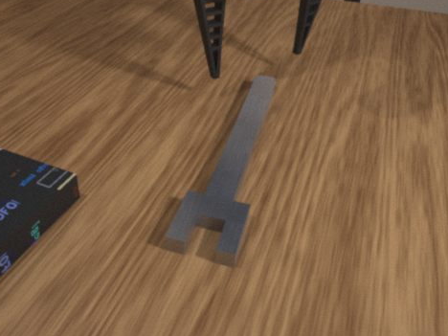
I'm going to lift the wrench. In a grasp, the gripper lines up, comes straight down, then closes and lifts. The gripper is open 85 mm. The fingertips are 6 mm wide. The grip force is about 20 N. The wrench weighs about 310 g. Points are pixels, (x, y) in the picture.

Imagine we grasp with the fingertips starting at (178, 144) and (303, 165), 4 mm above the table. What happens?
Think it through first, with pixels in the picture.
Way in: clear.
The fingers overlap it by 6 mm from their tips.
Width at the pads: 16 mm
Once gripped, the pads press on it head-on.
Weight: about 310 g
Center of mass: (237, 153), 1 mm horizontally from the middle of where it's gripped
The pads can hold that.
Answer: It's held firmly, and lifts cleanly.
